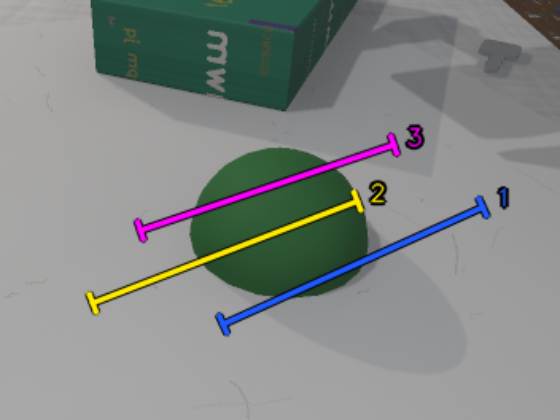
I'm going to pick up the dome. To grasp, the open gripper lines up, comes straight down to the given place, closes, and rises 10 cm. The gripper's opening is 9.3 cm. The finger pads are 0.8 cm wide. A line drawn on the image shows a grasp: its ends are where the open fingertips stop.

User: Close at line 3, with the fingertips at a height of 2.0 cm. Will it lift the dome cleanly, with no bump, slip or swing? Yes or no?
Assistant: No
